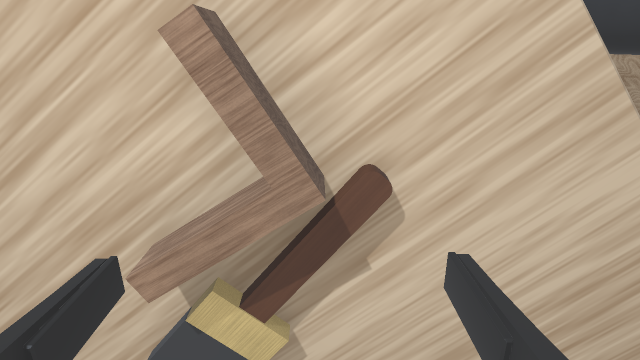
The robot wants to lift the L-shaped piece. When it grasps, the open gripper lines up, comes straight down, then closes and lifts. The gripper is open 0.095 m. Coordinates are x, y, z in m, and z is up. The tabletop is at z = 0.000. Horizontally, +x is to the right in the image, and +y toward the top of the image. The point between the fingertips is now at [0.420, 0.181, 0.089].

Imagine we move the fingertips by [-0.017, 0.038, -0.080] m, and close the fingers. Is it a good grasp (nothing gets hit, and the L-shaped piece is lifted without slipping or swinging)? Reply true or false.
true

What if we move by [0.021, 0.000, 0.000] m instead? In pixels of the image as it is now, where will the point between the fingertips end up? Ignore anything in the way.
[355, 271]

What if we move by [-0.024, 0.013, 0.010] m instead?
[186, 251]

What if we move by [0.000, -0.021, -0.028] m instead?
[291, 277]

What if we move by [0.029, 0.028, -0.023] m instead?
[374, 158]

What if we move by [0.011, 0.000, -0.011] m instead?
[320, 251]

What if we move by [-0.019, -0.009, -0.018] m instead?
[235, 264]

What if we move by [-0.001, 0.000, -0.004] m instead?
[282, 263]

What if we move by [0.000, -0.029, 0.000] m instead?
[287, 349]
